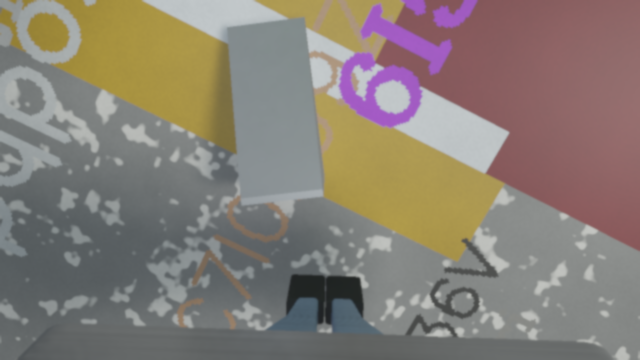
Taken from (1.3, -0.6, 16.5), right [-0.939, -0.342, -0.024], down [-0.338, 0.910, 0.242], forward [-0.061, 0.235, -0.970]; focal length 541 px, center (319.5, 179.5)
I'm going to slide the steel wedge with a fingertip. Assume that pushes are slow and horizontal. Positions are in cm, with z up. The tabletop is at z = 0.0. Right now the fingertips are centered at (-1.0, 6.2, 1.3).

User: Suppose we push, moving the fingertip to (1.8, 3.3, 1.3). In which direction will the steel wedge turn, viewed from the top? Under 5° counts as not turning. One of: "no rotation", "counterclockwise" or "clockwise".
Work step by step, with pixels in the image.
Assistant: The push goes from (325, 286) to (269, 167).
In the image, it goes mostly up.
The center of mass is at (278, 128).
The push's line passes left of the center of mass.
Pushing up, left of the center of mass, turns it clockwise.
Answer: clockwise

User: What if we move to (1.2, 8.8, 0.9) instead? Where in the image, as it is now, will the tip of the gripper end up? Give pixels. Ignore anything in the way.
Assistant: (233, 330)
